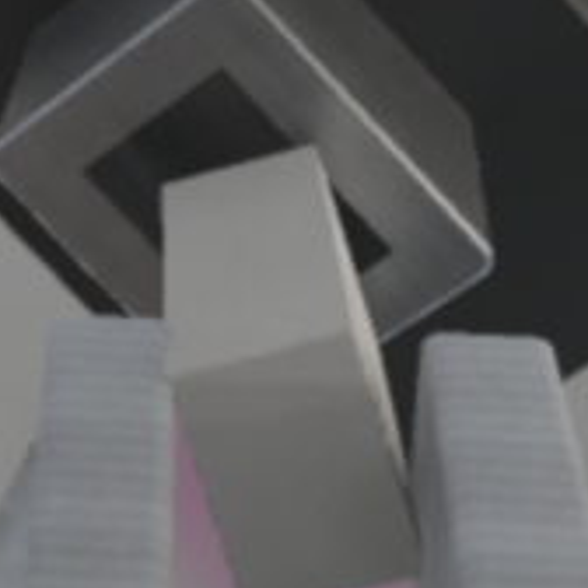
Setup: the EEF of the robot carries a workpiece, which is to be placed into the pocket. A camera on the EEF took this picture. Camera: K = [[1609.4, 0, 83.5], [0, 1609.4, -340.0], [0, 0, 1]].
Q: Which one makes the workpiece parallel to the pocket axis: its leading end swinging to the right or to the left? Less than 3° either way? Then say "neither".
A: Right

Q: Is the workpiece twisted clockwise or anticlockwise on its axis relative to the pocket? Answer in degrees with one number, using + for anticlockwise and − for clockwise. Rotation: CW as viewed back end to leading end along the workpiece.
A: -24.8

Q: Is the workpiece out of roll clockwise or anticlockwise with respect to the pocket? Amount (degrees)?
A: Clockwise, 24.8°

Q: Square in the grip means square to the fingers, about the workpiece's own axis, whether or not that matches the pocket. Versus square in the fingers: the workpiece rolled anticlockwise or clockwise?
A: Anticlockwise

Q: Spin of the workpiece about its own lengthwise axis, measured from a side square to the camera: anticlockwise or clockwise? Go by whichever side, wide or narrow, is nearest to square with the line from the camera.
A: Anticlockwise

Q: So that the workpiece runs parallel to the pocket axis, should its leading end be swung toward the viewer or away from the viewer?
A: Toward

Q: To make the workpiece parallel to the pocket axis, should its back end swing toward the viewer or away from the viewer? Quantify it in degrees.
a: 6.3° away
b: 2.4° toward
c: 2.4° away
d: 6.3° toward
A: a

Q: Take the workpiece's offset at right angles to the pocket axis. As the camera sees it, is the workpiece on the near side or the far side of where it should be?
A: the far side

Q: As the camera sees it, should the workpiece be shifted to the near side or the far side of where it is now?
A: the near side
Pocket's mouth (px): (236, 211)
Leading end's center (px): (270, 265)
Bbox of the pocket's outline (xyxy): [79, 65, 395, 349]
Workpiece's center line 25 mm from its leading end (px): (296, 461)
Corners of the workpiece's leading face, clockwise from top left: (163, 184), (314, 143), (377, 346), (228, 384)
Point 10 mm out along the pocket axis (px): (229, 286)
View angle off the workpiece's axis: 29.7°
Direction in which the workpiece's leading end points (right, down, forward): [0.04, -0.16, 0.99]
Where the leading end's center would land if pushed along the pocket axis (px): (271, 248)
